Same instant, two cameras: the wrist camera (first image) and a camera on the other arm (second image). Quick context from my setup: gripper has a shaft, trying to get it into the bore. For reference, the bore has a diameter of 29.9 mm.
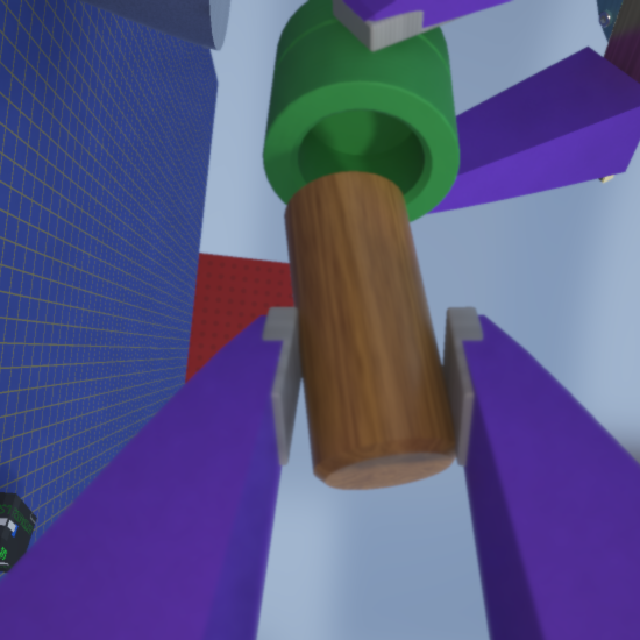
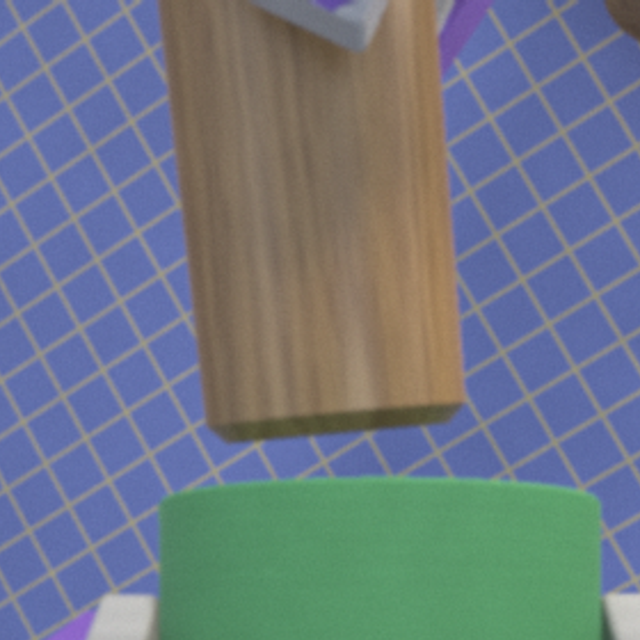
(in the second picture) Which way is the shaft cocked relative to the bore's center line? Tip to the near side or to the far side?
Far side
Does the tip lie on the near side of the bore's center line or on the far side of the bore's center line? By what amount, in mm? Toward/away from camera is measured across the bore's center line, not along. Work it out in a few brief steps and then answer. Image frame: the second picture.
The second picture: tip at [337, 433], bore at [379, 503]
The first picture: tip at [343, 207], bore at [361, 168]
Let g be the gap along the axis, d the offset away from the second picture's camera, and s the offset to the right in the second picture
s ≈ -4.4 mm
In the second picture it looks 7.5 mm out along the axis: 0.99 g - 0.1 d = 7.5
In the first picture it looks -3.9 mm across the axis (right is positive): -1.0 d - 0.04 s = -3.9
Solving: g = 8.0 mm, d = 4.1 mm
Answer: Far side, 4.1 mm
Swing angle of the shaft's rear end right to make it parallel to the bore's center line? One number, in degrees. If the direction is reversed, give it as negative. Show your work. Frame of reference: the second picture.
Tip at [337, 433]
30 mm back along its center line: [310, 142]
If it were straight, that would be at [337, 155]
The difference has a component of 25.7 px left
At about 9.42 px/mm, that's 25.7 / 9.42 = 2.7 mm
Its rear end leans asin(2.7 / 30) = 5° that way, so its tip points right
Answer: 5
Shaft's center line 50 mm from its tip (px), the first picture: [377, 407]
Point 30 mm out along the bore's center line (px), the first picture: [359, 270]
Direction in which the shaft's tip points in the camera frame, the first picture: [-0.15, -0.88, 0.44]
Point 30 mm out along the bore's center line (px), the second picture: [378, 216]
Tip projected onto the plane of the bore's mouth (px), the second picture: [337, 507]
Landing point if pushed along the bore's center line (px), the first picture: [344, 182]
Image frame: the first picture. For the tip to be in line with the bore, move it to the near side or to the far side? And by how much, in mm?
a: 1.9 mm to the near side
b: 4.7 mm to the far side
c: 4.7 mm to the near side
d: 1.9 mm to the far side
c
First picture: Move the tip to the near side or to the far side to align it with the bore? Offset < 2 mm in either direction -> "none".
Near side
